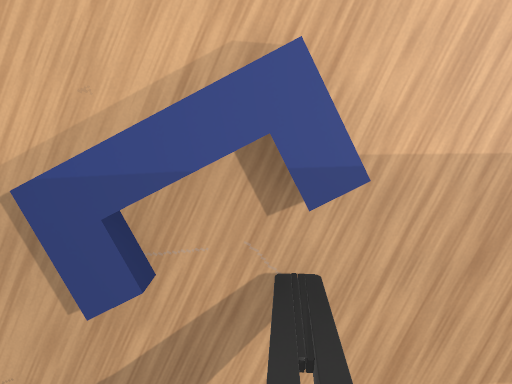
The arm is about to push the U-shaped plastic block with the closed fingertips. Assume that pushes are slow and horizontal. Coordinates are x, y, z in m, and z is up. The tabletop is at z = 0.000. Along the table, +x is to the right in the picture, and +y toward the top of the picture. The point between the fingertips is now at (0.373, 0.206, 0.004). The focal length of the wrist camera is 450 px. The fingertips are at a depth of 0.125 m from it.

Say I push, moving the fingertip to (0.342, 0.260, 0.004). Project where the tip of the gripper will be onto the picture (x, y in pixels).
(180, 80)

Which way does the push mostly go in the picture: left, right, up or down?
up

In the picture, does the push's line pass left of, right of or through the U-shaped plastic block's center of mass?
Right of it

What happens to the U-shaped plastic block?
It slides, and turns counterclockwise by about 30° (seen from above).

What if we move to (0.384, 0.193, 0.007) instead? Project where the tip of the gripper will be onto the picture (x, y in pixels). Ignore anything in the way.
(338, 330)
